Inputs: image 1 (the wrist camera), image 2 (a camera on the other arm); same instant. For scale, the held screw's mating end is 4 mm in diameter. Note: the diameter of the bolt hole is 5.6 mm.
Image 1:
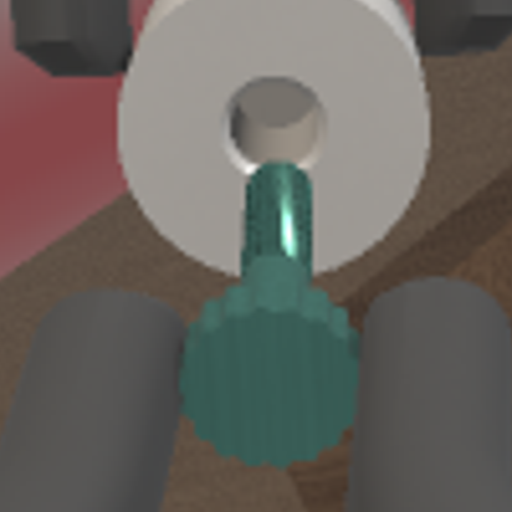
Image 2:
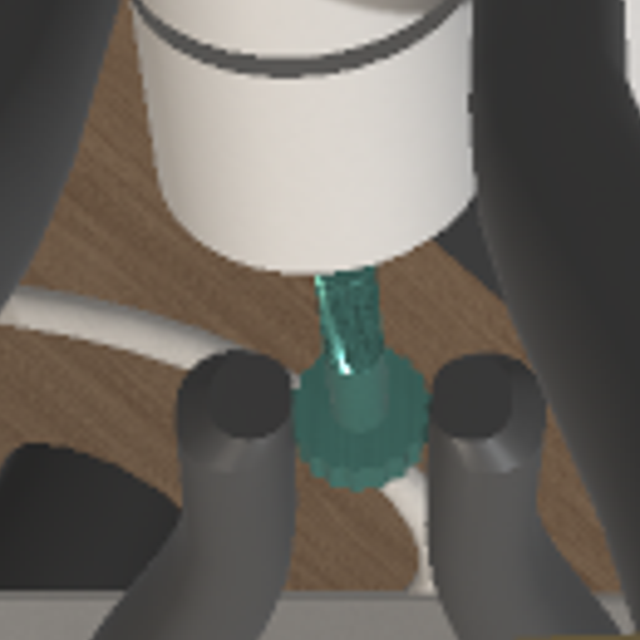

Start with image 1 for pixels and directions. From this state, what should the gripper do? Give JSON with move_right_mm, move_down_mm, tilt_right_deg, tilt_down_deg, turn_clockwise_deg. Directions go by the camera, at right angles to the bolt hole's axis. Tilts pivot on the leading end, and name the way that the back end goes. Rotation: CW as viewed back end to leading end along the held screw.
{"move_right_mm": -0.4, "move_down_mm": -1.4, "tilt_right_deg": 1, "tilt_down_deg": -13, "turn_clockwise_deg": 0}
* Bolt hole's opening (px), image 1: (274, 128)
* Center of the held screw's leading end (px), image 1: (279, 188)
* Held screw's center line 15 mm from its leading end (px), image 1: (274, 308)
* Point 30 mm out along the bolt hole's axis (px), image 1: (267, 238)
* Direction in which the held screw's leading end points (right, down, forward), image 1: [-0.07, -0.42, 0.90]
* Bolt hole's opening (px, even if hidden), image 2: (324, 148)
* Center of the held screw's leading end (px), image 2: (343, 259)
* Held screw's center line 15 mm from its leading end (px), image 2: (355, 368)
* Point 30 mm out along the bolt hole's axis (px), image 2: (356, 466)
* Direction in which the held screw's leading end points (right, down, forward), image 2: [0.03, -0.62, -0.79]
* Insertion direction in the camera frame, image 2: [0.00, -0.78, -0.62]
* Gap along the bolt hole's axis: 11.3 mm
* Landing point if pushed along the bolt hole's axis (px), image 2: (330, 131)
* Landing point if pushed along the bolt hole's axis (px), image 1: (280, 150)
